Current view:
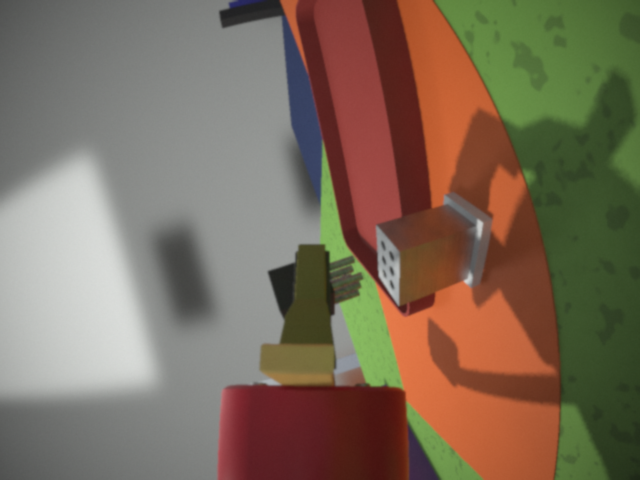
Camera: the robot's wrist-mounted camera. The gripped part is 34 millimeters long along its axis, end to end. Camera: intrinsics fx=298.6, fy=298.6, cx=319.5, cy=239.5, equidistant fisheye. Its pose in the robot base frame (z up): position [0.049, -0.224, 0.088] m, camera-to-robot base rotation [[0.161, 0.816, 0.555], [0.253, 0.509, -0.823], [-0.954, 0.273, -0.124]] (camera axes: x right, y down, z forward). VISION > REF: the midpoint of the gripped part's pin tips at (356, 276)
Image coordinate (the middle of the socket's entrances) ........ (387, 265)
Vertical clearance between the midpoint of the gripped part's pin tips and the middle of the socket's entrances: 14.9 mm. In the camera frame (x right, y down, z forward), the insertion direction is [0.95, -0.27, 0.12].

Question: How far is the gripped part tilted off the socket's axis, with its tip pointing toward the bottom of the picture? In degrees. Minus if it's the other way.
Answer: -2

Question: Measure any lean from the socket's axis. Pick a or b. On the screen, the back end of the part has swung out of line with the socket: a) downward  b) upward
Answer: a

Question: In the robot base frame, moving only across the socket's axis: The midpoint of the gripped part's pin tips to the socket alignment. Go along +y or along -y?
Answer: -y

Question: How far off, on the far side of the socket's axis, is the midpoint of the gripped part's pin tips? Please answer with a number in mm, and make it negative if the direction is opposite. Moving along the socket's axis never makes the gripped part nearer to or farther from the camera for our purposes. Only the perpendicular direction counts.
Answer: -1

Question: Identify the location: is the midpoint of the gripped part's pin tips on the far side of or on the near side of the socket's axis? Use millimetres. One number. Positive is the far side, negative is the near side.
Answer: -1

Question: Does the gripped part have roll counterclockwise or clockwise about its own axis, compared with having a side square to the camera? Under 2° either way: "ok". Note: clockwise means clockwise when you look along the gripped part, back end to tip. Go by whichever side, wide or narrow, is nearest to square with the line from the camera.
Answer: counterclockwise

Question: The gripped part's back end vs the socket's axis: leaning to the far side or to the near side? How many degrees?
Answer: near side, 1°

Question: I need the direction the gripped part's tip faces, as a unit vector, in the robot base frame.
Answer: [-0.01, -0.04, -1.00]

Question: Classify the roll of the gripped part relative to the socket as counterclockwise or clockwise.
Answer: clockwise

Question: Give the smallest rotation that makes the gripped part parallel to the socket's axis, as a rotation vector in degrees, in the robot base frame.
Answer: [2, -1, 0]

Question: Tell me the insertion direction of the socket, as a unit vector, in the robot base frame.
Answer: [0.00, 0.00, -1.00]

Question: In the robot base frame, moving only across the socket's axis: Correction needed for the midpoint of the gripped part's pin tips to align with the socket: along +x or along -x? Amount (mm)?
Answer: +x, 1 mm
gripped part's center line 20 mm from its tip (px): (310, 292)
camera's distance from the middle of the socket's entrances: 12.9 cm
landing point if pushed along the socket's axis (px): (388, 265)
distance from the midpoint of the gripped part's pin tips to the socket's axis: 1 mm
